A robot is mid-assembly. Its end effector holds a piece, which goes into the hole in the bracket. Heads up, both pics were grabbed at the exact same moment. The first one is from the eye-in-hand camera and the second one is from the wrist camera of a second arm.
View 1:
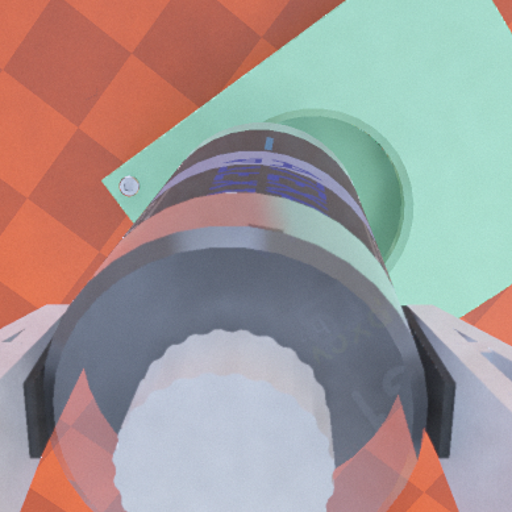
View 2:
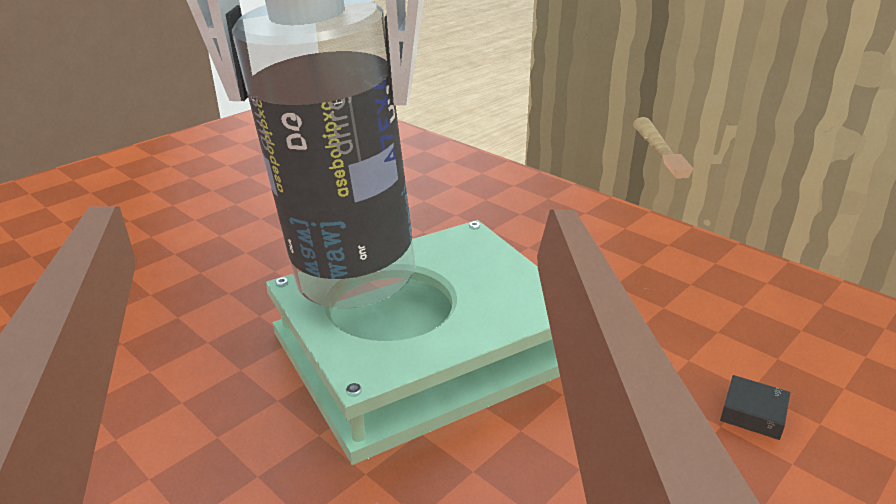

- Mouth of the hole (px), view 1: (311, 212)
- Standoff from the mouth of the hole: 11.8 mm
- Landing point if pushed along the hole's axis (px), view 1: (260, 211)
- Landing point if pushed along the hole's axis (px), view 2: (358, 297)

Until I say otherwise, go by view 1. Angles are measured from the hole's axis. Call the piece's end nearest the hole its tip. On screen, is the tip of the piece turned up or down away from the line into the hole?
up

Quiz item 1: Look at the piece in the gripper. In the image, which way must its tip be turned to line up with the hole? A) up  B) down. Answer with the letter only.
B
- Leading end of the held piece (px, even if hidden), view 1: (261, 219)
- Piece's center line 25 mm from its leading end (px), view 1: (257, 246)
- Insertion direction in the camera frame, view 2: [0.01, 0.85, 0.52]
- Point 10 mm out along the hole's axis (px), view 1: (315, 219)

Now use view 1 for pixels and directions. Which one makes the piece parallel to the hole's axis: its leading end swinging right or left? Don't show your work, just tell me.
Left

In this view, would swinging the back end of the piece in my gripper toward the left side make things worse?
Yes
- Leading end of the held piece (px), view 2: (356, 273)
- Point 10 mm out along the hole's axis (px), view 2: (389, 279)
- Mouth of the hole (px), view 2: (391, 299)

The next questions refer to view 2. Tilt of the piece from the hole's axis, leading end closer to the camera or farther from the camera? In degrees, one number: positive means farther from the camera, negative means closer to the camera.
3

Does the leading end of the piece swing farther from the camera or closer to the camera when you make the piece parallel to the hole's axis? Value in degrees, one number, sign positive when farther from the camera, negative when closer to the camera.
-3
